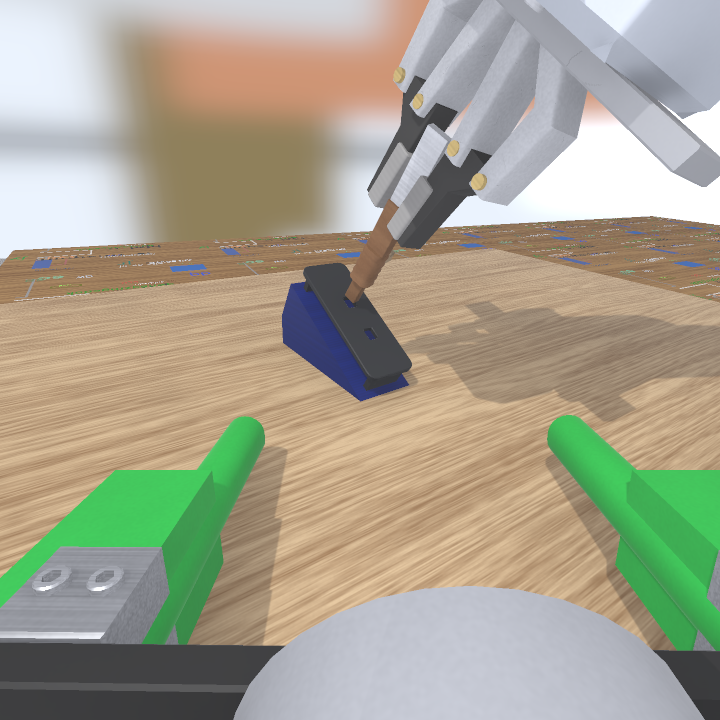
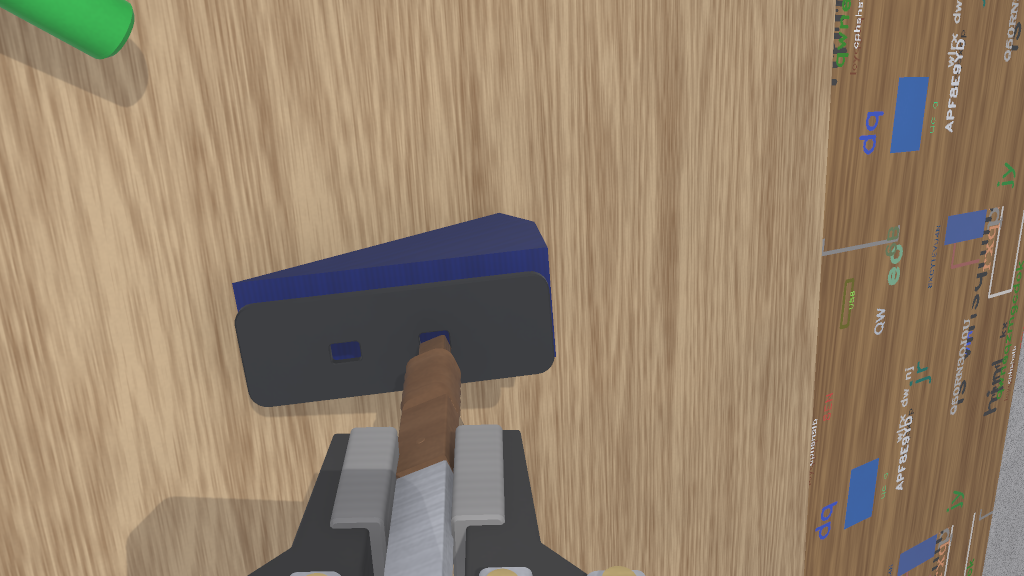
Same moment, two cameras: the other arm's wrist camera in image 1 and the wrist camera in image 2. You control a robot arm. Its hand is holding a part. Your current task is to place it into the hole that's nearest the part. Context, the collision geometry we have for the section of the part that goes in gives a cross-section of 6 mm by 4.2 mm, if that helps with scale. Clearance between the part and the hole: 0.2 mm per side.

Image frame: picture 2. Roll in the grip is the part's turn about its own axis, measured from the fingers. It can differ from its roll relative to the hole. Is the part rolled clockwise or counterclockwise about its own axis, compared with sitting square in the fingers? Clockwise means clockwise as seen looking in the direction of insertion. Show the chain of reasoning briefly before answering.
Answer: Across its tip, its midline runs from (422, 351) to (448, 341)
Square in the fingers, that would run from (421, 347) to (449, 346)
So it's rolled about 22° counterclockwise
=> Counterclockwise
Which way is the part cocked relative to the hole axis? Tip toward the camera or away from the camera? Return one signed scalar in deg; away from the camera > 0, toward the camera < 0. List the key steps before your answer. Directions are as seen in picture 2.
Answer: Tip at (435, 346)
50 mm back along its center line: (425, 473)
If it were straight, that would be at (442, 462)
The difference has a component of 9.7 px away from the camera
At about 5.39 px/mm, that's 9.7 / 5.39 = 1.8 mm
Its back end leans asin(1.8 / 50) = 2° that way, so its tip points toward the camera
=> -2
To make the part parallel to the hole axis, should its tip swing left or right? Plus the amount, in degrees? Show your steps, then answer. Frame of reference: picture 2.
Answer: Tip at (435, 346)
50 mm back along its center line: (425, 473)
If it were straight, that would be at (442, 462)
The difference has a component of 17.1 px left
At about 6.13 px/mm, that's 17.1 / 6.13 = 2.8 mm
Its back end leans asin(2.8 / 50) = 3° that way, so its tip points right
=> Left, 3 degrees
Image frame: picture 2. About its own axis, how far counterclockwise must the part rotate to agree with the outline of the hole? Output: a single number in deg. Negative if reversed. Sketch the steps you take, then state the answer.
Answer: Across its tip, its midline runs from (422, 351) to (448, 341)
Matched to the hole, that would run from (421, 348) to (449, 345)
So it's rolled about 18° counterclockwise
=> -18
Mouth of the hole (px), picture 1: (350, 301)
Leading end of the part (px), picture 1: (351, 297)
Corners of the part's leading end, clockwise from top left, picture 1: (344, 294), (350, 291), (359, 300), (353, 303)
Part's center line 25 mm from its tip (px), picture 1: (373, 258)
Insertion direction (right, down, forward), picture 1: [-0.32, 0.60, 0.74]
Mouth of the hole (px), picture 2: (434, 342)
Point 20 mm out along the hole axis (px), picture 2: (437, 379)
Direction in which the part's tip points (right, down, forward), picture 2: [-0.04, -0.36, 0.93]
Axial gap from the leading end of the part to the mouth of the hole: 2.6 mm
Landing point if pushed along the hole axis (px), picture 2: (435, 342)
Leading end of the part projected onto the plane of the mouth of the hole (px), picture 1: (350, 301)
